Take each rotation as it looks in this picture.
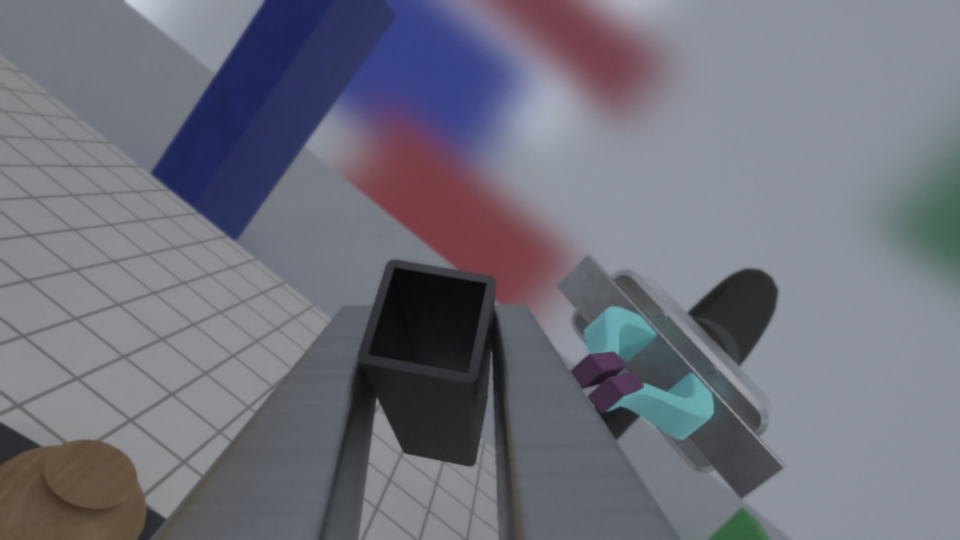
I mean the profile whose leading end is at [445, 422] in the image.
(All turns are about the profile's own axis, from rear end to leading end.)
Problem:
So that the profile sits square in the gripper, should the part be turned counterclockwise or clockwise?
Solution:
Counterclockwise
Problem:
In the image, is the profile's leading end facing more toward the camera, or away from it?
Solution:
Away
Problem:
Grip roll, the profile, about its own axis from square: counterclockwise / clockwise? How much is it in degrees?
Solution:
11 deg clockwise
